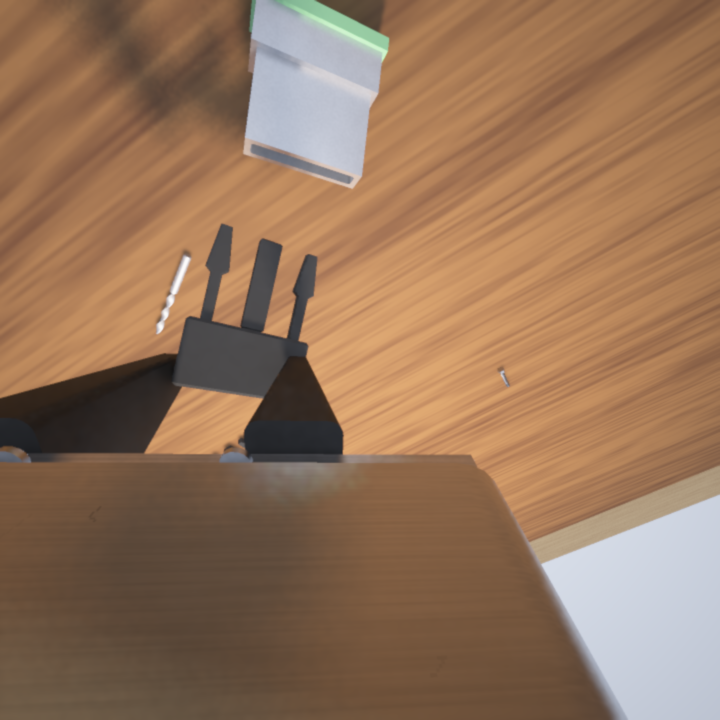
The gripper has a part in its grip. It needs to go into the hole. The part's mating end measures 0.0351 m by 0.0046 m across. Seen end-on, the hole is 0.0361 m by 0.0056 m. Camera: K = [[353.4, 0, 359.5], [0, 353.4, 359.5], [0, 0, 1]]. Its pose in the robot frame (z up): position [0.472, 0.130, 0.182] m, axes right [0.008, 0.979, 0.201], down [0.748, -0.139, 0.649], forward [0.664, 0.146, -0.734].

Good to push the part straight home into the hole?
Not yet. Swing the part's rear end 6° right and 5° to the near side, pivoting on its leading end. Roll it 5° counterclockwise, as seen from its rear end. Move the part 7.5 mm right and 3.9 mm to the far side. Then guide it straight in.

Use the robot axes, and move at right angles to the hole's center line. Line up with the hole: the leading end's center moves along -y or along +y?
+y

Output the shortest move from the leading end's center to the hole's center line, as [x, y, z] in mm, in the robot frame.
[4.6, 6.8, -2.3]

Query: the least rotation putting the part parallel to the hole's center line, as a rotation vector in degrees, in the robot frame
[-5, -4, 4]

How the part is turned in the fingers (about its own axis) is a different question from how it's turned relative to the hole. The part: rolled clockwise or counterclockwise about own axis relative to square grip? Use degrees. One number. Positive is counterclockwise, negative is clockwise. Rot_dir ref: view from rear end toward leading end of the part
-22
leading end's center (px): [271, 242]
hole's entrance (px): [303, 165]
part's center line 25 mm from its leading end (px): [254, 316]
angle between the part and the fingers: 68°
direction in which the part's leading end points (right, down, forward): [0.22, -0.98, 0.00]
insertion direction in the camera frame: [0.11, -0.99, 0.05]
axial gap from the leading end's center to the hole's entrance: 30.6 mm
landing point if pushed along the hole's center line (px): [282, 153]
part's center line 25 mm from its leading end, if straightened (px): [261, 317]
